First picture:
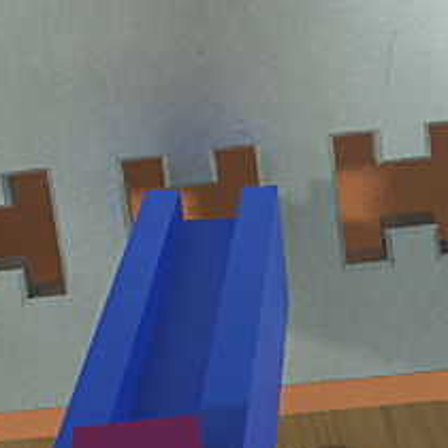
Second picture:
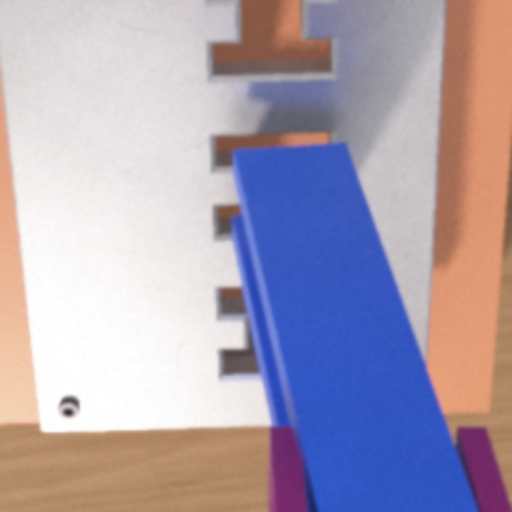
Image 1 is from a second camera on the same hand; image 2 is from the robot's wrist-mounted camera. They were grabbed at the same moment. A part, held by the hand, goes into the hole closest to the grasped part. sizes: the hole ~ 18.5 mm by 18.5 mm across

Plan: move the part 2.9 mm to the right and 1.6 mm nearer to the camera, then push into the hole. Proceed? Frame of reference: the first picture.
Not yet. That move goes the wrong way. Swing the part's tail end 6 degrees to the right and 8 degrees nearer to the camera, pivoting on its tip. Shift the part 2.9 mm to the left and 1.6 mm nearer to the camera. Then slide it straight in.
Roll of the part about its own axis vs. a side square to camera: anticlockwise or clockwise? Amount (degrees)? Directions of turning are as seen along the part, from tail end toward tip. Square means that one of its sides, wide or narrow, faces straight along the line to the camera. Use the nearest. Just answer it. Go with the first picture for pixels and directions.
17 degrees anticlockwise
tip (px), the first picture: (218, 247)
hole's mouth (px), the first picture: (196, 220)
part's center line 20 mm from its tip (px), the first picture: (200, 328)
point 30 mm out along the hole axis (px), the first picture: (194, 310)
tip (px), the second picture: (287, 191)
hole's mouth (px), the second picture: (273, 187)
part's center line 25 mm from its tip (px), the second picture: (317, 298)
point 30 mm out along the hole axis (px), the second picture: (283, 294)
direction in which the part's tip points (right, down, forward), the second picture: [-0.11, -0.56, 0.82]
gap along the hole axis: 6.0 mm
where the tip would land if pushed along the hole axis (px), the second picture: (285, 172)
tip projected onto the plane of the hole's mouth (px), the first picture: (217, 231)
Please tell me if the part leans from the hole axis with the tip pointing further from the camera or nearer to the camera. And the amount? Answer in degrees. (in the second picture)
8 degrees nearer
